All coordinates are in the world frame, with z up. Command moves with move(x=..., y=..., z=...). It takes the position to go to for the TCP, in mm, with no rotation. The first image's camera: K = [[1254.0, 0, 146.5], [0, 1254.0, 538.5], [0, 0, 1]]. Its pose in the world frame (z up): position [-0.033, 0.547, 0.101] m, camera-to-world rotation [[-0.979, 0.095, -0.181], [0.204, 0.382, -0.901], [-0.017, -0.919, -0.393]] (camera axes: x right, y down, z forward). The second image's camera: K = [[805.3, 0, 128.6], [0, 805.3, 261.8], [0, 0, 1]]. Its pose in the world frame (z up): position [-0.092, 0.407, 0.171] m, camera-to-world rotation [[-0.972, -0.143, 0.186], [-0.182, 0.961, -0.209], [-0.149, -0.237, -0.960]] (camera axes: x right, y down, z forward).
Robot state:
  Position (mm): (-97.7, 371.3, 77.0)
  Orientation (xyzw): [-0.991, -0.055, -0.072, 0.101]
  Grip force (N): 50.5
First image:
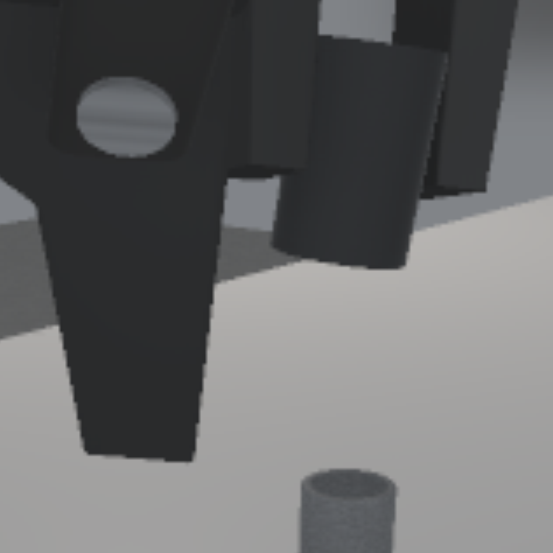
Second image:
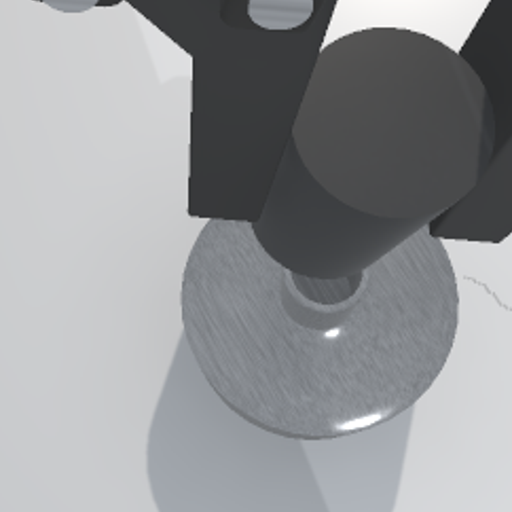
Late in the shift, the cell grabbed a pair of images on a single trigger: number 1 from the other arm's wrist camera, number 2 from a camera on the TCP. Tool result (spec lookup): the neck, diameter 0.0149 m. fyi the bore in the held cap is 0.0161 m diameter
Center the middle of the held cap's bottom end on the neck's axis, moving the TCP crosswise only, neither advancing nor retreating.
move(x=-101.3, y=371.0, z=77.0)
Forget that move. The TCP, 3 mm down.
move(x=-97.7, y=371.3, z=74.0)
